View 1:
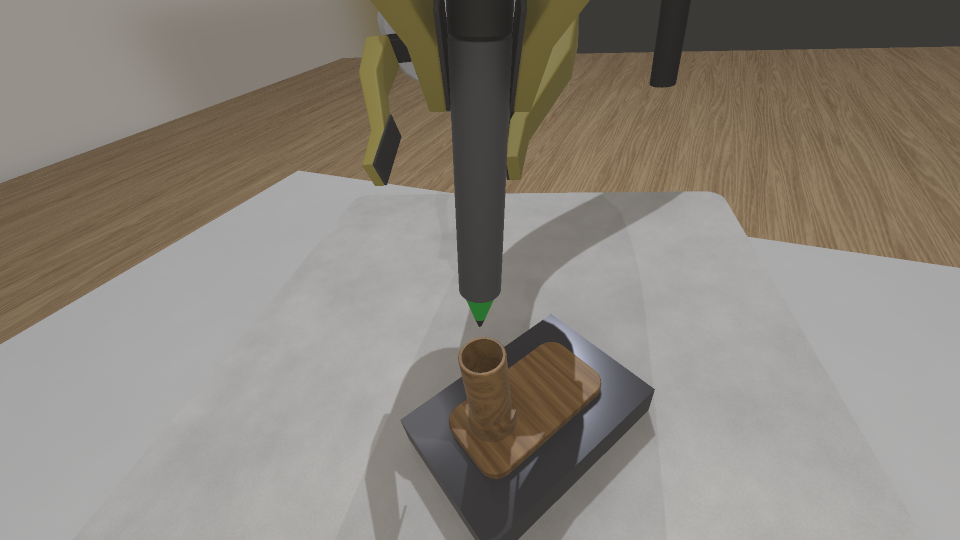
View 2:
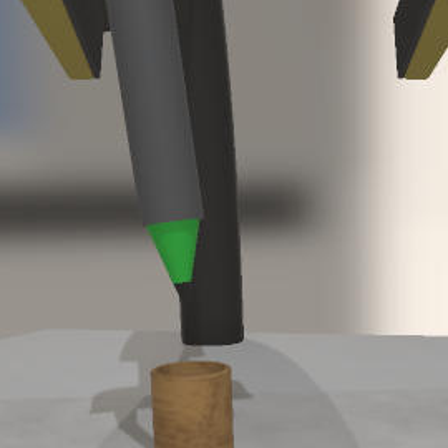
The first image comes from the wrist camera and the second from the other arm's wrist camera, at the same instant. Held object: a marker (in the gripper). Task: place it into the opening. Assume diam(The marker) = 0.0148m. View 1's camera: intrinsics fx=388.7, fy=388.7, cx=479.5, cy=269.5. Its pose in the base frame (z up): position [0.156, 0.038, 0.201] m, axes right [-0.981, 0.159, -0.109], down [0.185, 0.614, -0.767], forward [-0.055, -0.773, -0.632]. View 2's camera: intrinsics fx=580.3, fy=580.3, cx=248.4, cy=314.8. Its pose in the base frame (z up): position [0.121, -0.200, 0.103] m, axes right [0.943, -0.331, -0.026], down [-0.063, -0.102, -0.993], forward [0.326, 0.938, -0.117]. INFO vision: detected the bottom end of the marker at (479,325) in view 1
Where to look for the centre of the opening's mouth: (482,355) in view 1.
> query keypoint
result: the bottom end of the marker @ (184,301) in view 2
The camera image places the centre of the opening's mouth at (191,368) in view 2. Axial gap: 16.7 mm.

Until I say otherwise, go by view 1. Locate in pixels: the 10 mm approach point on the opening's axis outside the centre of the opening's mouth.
(479,339)
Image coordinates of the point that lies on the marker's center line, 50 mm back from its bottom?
(479,211)
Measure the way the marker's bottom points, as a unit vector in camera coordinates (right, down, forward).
[0.00, 0.78, 0.63]
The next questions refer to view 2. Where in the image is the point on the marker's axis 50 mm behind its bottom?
(152,85)
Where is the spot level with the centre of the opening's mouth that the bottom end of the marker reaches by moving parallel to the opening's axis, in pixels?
(187,369)
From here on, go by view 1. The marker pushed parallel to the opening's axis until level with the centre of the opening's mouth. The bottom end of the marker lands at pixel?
(484,353)
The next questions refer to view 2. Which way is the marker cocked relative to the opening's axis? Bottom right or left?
right
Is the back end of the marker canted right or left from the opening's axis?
left
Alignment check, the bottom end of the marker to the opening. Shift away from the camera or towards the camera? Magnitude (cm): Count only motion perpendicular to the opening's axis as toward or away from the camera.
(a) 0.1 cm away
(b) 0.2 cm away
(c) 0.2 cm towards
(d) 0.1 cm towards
a
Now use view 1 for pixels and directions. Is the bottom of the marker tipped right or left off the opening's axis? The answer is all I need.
left
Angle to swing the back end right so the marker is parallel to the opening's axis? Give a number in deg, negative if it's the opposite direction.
-6
